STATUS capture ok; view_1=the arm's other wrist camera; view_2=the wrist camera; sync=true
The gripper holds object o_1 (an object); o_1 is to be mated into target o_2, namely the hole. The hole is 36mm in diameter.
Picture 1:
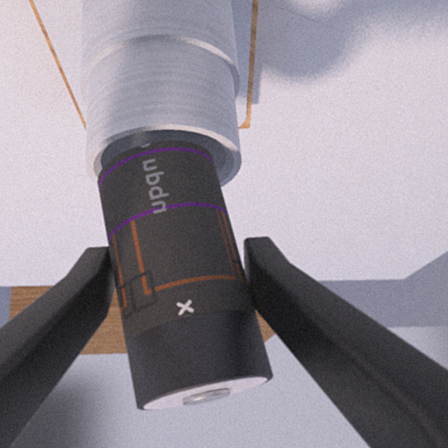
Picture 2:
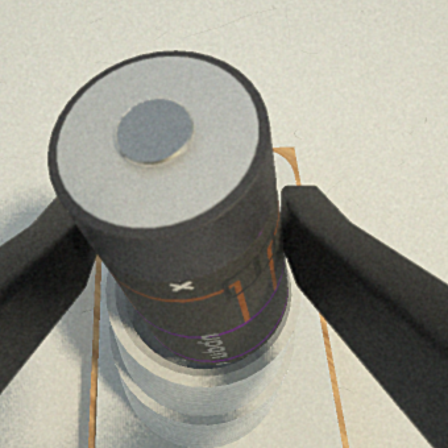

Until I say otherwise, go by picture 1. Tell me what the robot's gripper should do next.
Swing the object's rear end 9° left, pivoting on its tip. Shift the object 2.4 mm right and 1.8 mm farther from the camera. Then push it straight in.
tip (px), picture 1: (155, 173)
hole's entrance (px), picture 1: (164, 168)
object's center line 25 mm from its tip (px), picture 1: (174, 255)
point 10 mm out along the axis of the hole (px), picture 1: (165, 199)
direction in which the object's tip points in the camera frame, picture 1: [-0.21, -0.89, 0.40]
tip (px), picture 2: (213, 288)
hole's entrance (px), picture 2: (203, 284)
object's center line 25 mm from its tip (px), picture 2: (195, 240)
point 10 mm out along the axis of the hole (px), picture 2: (203, 266)
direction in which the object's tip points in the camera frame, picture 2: [0.18, 0.58, 0.80]
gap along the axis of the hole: 2.6 mm
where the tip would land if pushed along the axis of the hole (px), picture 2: (213, 292)
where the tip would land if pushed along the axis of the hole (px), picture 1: (155, 165)

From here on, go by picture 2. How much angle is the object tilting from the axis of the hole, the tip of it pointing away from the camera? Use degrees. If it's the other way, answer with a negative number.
+1
